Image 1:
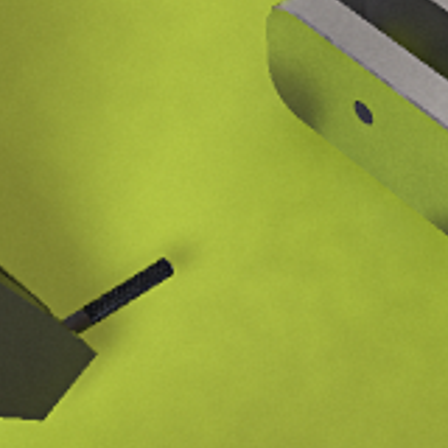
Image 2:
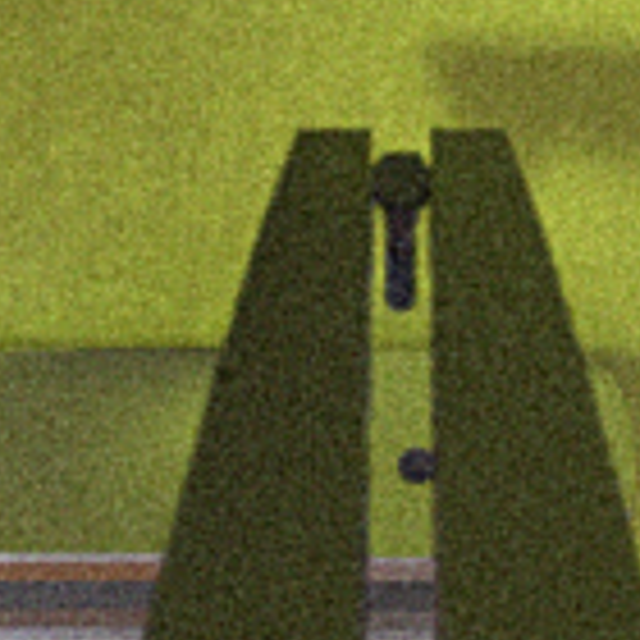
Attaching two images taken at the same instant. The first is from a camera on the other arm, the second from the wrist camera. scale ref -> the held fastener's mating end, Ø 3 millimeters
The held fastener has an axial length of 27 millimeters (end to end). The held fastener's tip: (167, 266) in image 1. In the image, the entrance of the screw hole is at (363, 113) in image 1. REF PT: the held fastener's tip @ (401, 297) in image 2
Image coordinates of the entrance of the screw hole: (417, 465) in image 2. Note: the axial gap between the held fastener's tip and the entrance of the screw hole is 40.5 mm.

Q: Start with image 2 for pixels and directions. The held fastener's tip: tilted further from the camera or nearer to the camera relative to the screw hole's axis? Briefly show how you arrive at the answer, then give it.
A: If it were straight, the held fastener would be seen about 26° from end-on
It's seen about 19° from end-on
Its rear end leans 26 - 19 = 7° nearer to the camera, so its tip points further from the camera
Answer: Further

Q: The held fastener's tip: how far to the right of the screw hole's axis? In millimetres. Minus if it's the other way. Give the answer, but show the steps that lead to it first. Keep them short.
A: Tip at (401, 297), screw hole at (417, 465)
Gap along the axis ≈ 40.5 mm
Pushed straight in, it lands at (395, 465)
Its miss has a component of 22.3 px to the left
Scale that way ≈ 9.55 px/mm
Offset = 22.3 / 9.55 = 2.3 mm
Answer: -2.3

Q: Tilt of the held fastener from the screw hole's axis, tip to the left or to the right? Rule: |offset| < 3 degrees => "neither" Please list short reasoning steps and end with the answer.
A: Tip at (401, 297)
20 mm back along its center line: (401, 212)
If it were straight, that would be at (405, 187)
The difference has a component of 2.6 px to the left
At about 12.73 px/mm, that's 2.6 / 12.73 = 0.2 mm
Its rear end leans asin(0.2 / 20) = 1° that way, so its tip points to the right
Answer: neither

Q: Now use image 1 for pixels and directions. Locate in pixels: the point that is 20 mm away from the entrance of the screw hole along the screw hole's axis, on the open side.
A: (265, 181)

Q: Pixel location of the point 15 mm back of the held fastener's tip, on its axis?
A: (83, 319)

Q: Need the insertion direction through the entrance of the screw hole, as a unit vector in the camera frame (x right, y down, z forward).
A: [0.72, -0.50, 0.48]

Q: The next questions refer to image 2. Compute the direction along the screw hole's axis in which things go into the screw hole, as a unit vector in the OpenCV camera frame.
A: [-0.02, 0.48, 0.88]

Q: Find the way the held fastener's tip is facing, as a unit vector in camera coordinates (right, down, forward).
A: [0.00, 0.38, 0.93]

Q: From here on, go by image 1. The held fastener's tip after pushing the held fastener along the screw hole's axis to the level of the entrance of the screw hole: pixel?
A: (374, 121)

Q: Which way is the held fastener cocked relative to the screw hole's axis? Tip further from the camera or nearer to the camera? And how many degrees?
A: Further, 6 degrees
